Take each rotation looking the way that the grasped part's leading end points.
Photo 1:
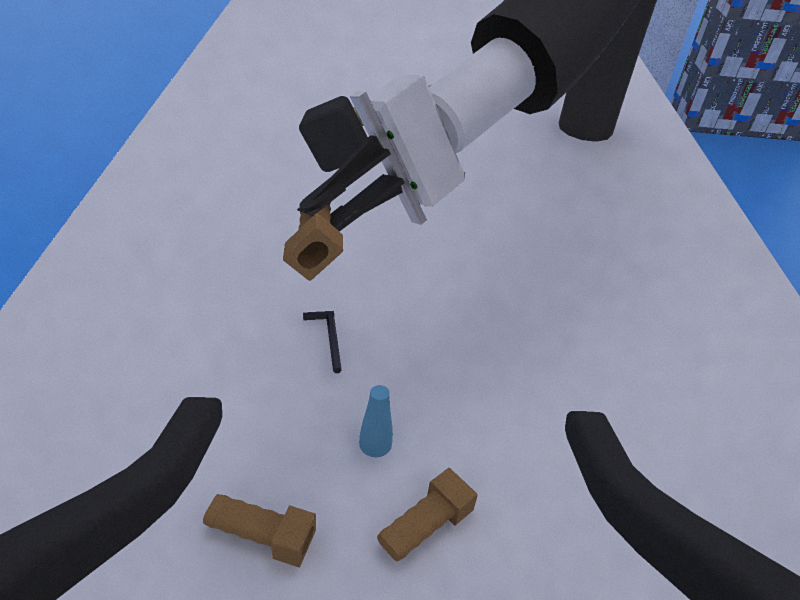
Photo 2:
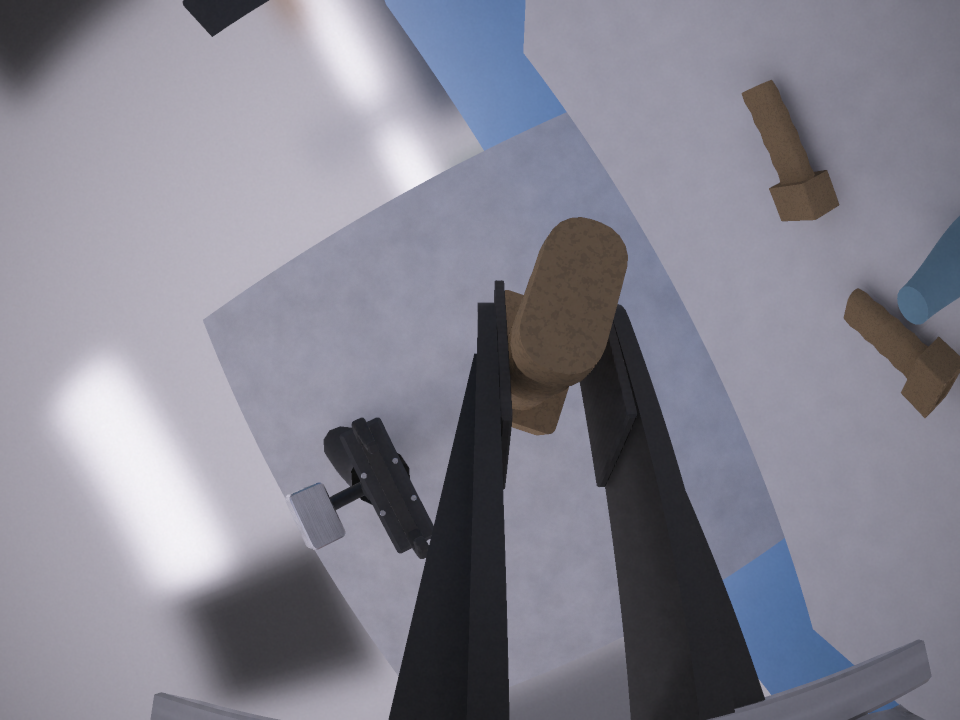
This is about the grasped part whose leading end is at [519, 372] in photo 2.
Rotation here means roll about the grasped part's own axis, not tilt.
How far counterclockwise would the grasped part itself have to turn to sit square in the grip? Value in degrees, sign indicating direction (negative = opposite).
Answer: 19
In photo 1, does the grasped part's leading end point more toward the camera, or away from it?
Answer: toward
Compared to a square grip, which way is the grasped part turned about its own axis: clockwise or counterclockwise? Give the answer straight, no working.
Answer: clockwise
